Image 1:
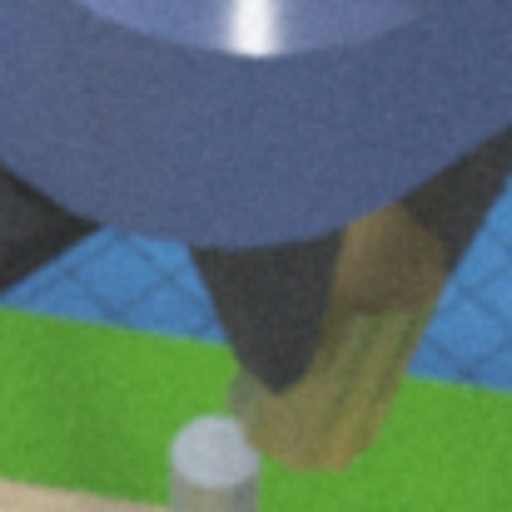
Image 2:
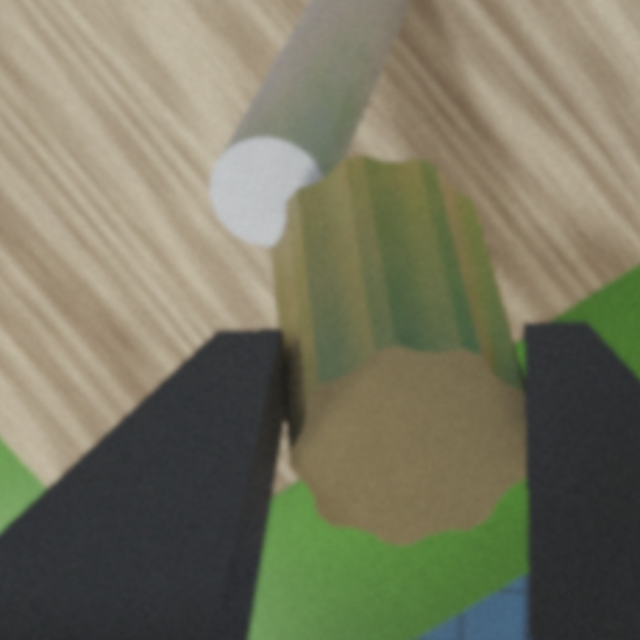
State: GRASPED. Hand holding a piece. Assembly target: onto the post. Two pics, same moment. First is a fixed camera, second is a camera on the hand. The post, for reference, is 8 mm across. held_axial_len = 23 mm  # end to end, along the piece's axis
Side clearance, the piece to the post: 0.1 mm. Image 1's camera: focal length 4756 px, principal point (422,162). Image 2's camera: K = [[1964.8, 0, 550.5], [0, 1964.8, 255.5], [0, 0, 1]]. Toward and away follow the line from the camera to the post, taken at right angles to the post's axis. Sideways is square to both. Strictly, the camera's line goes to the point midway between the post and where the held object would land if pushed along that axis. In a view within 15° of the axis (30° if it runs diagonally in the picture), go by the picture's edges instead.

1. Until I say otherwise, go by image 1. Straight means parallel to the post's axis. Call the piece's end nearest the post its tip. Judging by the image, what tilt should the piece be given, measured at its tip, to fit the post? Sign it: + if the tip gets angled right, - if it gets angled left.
14°

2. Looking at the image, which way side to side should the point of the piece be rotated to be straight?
Right

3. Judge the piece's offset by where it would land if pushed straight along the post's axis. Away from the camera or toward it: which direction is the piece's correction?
Toward the camera.

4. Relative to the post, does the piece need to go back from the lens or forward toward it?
Forward toward the lens, 3.2 mm.

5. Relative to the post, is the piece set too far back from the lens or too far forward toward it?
Too far back from the lens, 3.2 mm.

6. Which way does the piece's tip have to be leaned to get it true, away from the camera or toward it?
Away

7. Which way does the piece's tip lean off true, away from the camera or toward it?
Toward

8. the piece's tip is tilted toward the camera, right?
yes

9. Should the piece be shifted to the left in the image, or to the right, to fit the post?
It should be shifted to the left.

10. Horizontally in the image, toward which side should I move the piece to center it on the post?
The left.

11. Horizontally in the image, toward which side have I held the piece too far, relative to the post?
The right.
